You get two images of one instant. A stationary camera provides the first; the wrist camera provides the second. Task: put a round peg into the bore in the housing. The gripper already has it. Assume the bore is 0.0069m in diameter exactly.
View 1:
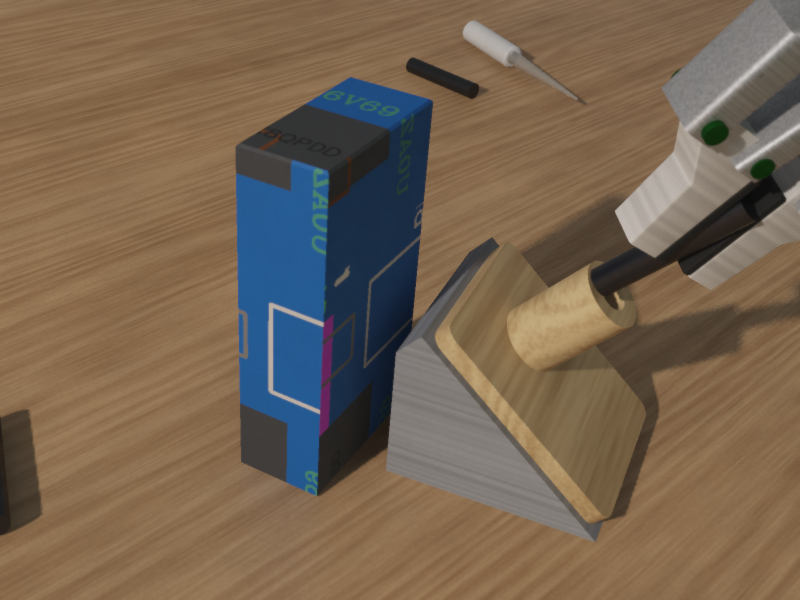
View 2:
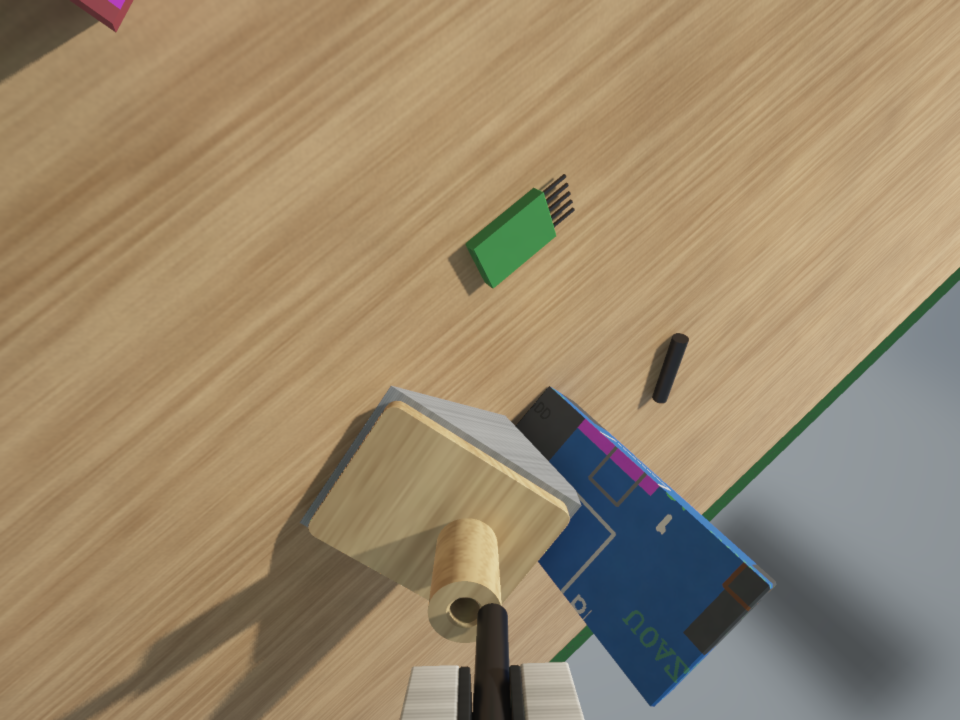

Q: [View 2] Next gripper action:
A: Tilt the round peg's rear end 2° right, pivoting on its leading end. Move the round peg 6.1 mm left. Then guide it straight in.
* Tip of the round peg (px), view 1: [600, 282]
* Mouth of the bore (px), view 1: [612, 294]
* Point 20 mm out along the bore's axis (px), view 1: [688, 251]
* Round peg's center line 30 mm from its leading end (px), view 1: [723, 218]
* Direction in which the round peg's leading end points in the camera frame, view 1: [-0.70, 0.41, 0.59]
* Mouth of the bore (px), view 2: [464, 612]
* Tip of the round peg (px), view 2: [492, 616]
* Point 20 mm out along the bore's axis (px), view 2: [461, 697]
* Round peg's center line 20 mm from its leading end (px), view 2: [491, 701]
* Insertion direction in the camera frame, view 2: [-0.01, -0.25, 0.97]
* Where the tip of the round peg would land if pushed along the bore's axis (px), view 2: [492, 611]
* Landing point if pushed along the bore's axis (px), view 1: [594, 285]
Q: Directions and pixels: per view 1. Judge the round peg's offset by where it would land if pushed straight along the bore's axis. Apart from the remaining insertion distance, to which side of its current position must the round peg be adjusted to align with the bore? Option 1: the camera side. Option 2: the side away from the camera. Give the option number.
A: 2
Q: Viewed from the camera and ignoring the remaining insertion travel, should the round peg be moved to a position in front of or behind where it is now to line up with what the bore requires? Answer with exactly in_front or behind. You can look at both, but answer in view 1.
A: behind
